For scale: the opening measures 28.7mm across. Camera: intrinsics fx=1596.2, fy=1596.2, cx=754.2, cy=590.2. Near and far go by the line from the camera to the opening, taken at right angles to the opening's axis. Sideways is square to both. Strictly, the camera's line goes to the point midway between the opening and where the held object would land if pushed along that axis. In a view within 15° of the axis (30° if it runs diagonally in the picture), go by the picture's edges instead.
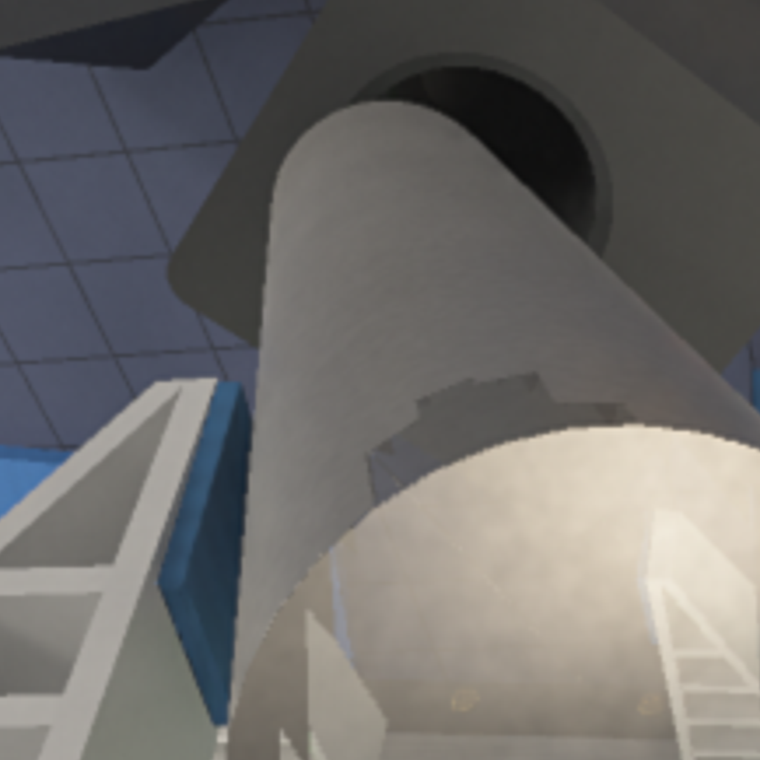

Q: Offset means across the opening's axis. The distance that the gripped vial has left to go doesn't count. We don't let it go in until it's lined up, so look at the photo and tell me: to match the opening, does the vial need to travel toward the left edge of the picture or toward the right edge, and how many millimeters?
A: Toward the right edge, 6.9 mm

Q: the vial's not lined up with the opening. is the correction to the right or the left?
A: to the right

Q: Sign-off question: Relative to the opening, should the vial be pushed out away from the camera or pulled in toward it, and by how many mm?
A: In toward the camera, 3.4 mm

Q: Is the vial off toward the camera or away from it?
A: away

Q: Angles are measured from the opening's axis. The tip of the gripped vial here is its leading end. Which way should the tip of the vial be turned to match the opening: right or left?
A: Right

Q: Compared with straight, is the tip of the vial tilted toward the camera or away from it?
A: The tip is tilted 16° away from the camera.

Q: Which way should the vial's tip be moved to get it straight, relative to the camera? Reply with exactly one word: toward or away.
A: toward

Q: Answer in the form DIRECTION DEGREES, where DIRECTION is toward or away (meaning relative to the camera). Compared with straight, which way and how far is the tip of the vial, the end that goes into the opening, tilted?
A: away 16
